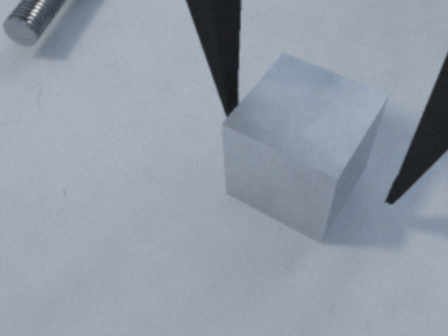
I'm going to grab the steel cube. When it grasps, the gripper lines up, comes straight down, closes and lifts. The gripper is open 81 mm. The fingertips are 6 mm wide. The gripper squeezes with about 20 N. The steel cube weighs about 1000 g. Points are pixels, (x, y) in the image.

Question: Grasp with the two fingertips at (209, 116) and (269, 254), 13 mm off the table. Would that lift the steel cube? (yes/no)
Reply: no
